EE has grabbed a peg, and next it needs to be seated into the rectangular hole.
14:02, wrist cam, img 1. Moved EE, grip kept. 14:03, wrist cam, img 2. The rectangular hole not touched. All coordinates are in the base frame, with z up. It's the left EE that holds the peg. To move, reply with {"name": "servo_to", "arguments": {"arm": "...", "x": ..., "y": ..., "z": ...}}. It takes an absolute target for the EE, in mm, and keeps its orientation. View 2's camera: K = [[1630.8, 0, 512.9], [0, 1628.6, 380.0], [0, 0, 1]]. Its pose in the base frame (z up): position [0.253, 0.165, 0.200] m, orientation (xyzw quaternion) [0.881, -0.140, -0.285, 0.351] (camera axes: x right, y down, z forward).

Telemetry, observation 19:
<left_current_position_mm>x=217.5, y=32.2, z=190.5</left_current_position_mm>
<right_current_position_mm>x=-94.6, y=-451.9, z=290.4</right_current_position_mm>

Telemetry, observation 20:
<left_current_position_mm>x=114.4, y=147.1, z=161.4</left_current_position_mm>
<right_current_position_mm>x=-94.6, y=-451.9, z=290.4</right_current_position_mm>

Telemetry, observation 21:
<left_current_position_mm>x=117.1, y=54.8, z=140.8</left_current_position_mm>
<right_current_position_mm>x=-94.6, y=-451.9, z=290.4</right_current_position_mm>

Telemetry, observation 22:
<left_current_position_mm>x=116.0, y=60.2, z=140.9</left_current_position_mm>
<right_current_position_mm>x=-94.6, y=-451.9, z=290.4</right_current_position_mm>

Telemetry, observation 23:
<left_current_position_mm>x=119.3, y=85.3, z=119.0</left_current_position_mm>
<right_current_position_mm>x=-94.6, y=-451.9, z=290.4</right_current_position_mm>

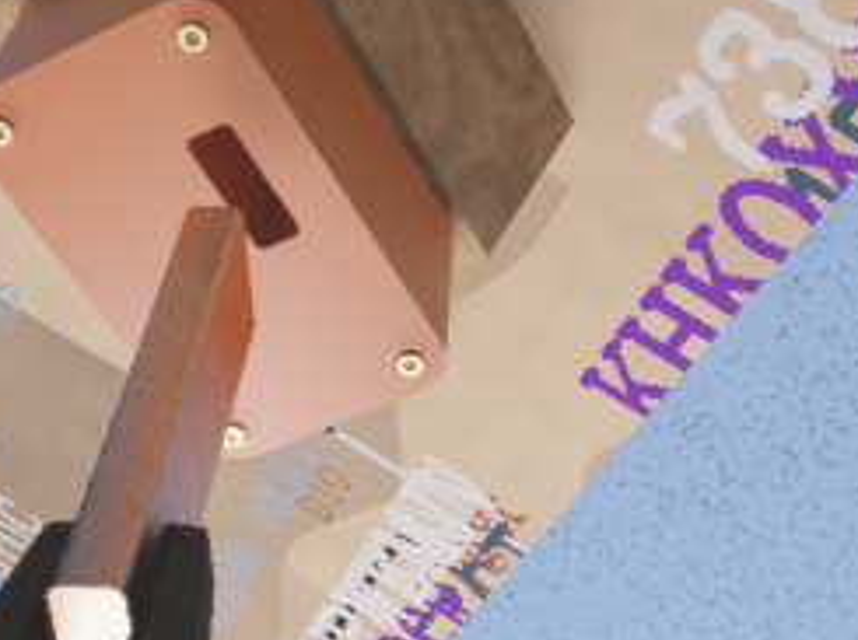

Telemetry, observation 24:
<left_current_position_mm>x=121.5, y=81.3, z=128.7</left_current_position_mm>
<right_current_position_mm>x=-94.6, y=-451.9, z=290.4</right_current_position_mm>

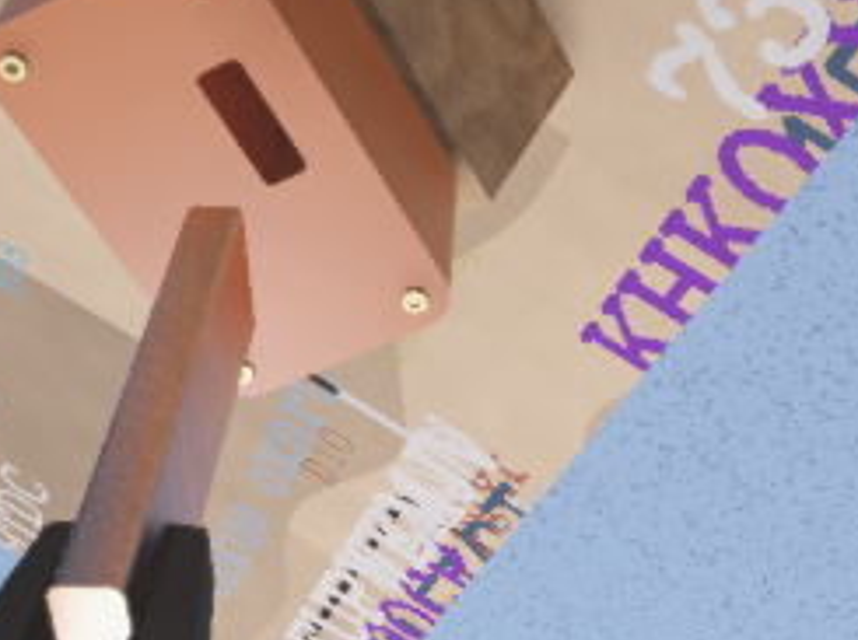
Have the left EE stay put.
{"name": "servo_to", "arguments": {"arm": "left", "x": 121.5, "y": 81.3, "z": 128.7}}
